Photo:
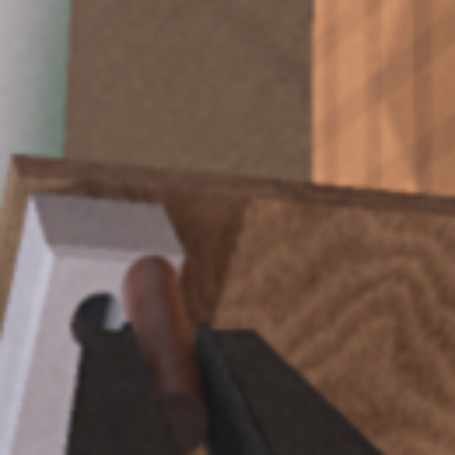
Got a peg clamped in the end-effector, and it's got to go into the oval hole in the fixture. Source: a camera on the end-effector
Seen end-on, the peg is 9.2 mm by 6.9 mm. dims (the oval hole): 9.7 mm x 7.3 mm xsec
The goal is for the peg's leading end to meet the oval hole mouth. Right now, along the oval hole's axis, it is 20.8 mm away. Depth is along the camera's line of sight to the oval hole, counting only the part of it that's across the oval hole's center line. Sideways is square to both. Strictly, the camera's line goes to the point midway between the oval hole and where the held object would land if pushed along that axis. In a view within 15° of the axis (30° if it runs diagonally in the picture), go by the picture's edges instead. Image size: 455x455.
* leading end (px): (149, 287)
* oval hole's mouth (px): (96, 321)
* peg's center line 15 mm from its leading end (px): (161, 354)
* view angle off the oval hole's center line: 33°
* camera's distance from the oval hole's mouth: 20.6 cm
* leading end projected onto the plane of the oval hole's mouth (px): (119, 210)
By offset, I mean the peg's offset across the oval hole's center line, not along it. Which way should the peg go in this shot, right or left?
It should go left.
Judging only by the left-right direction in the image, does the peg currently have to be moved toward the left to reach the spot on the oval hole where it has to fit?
Yes
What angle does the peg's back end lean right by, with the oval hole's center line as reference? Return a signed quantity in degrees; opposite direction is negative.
-6
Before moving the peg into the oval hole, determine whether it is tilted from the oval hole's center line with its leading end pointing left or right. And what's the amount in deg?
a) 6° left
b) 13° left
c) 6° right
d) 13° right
c
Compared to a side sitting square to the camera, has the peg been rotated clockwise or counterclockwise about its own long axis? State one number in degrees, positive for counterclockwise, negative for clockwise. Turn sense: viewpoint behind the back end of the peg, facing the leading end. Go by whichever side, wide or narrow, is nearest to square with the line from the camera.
-16
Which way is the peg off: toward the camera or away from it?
Toward the camera, 15.6 mm.
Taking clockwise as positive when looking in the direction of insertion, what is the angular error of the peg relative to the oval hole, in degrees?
-6°
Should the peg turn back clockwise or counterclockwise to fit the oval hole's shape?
clockwise
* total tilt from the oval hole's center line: 6°
